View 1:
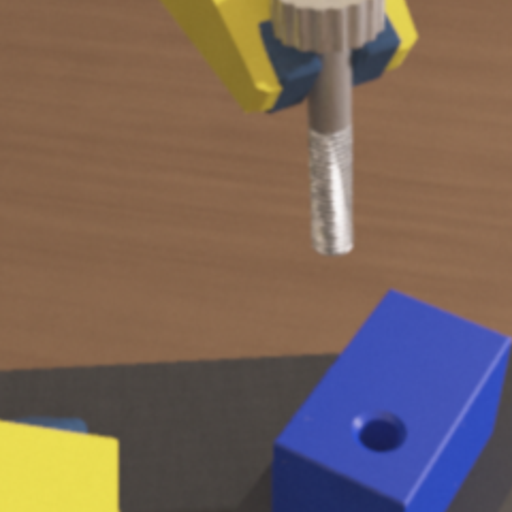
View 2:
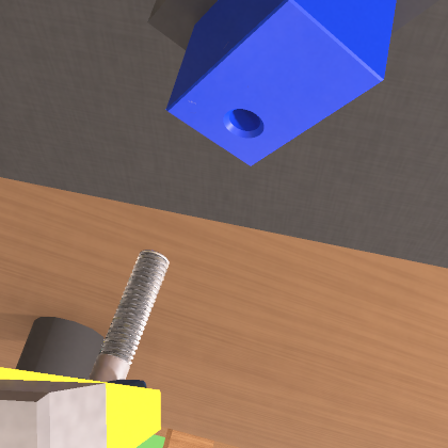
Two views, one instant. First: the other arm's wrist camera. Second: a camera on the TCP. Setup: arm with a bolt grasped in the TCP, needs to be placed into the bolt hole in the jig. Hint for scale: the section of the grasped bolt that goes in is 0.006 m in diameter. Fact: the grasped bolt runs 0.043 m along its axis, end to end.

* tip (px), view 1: (332, 244)
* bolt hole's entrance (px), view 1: (379, 431)
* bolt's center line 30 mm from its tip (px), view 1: (328, 68)
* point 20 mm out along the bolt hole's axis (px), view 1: (388, 349)
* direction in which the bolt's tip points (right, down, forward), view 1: [0.05, 0.74, 0.67]
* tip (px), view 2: (154, 258)
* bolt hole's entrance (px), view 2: (243, 123)
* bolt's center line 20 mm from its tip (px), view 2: (117, 352)
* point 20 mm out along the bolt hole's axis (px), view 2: (223, 198)
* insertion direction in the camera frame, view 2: [0.19, -0.90, 0.40]
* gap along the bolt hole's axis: 38.8 mm
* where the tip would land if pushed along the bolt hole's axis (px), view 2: (202, 102)
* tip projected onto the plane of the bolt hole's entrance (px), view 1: (322, 414)
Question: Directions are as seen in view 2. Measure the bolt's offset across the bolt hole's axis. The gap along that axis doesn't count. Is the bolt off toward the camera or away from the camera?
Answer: toward the camera
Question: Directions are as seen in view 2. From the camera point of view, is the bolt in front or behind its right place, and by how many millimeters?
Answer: In front, 2.4 mm
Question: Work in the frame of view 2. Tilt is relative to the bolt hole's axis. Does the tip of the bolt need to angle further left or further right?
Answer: Further left
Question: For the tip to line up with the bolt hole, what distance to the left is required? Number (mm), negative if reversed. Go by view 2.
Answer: -9.7
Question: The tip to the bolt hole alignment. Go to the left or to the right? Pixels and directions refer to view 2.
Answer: right
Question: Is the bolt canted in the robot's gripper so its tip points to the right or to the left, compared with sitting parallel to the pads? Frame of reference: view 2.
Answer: right
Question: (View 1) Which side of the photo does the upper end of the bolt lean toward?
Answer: The left.
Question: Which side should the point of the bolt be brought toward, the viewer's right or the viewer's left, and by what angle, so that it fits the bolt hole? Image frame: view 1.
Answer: The viewer's left, 4°
